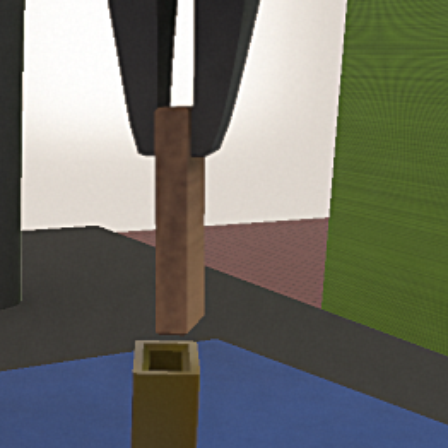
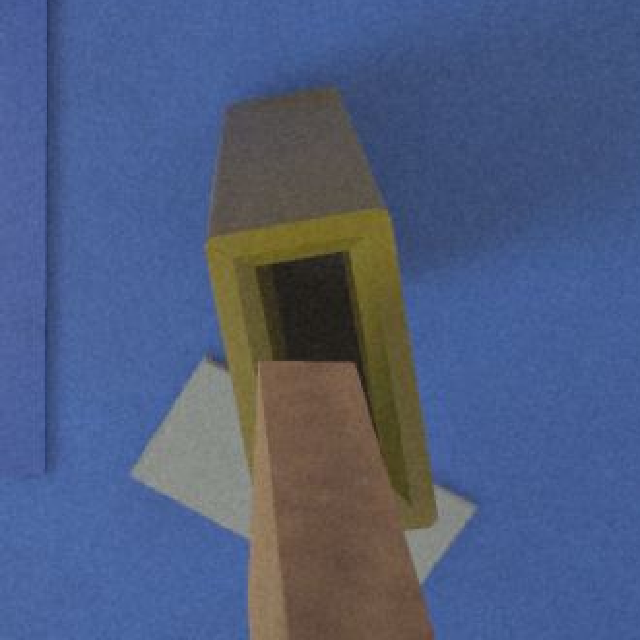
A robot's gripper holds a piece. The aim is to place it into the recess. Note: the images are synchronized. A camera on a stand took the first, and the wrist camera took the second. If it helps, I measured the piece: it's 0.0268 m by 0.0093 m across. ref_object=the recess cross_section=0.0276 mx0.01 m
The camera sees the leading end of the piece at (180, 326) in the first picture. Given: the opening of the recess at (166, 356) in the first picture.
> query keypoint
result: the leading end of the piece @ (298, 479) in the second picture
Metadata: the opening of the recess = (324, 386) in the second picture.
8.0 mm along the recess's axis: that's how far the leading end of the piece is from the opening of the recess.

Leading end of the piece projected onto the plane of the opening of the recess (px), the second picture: (295, 441)
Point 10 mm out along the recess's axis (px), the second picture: (331, 431)
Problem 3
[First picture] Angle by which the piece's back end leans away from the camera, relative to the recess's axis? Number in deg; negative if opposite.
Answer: 2
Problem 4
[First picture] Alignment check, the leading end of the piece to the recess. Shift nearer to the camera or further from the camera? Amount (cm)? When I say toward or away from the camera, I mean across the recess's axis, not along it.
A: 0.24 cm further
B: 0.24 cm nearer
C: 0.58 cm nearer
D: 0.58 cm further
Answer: C
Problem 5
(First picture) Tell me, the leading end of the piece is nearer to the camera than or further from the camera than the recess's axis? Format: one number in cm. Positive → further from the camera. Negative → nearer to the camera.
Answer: 0.58
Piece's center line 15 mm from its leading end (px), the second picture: (312, 573)
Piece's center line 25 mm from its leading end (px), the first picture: (180, 243)
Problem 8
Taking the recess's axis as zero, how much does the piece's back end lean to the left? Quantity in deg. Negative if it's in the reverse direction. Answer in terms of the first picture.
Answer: 2
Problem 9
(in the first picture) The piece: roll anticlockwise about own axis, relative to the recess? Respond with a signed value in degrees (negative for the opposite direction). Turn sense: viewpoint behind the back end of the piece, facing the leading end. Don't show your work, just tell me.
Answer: -12
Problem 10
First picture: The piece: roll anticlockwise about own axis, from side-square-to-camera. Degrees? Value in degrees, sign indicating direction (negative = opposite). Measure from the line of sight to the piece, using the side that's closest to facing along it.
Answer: -11
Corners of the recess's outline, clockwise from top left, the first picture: (149, 344), (182, 345), (183, 369), (148, 369)
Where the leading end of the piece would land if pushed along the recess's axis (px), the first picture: (179, 351)
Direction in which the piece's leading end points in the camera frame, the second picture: [-0.01, -0.27, 0.96]
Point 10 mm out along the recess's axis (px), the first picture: (167, 324)
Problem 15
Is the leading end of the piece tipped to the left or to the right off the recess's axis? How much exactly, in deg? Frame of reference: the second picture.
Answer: 2° left
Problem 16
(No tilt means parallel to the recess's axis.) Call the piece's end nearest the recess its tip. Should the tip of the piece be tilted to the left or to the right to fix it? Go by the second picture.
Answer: The tip should be tilted to the right.
